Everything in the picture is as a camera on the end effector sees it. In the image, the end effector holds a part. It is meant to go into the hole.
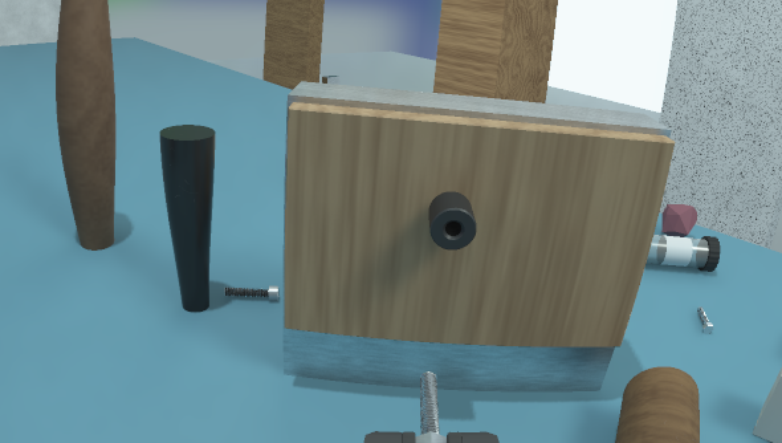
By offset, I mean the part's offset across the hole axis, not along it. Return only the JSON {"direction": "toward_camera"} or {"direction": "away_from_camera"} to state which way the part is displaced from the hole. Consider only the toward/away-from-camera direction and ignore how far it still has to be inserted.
{"direction": "away_from_camera"}
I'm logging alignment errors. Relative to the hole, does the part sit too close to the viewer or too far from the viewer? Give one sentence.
It sits too far from the viewer.
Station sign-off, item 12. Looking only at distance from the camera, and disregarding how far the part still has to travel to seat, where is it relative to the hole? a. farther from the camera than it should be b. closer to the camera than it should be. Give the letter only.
a
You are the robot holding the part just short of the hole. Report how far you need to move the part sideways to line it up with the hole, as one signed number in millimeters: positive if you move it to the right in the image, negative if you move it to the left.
+8.5 mm
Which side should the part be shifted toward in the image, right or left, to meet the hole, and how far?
Right, 8.5 mm
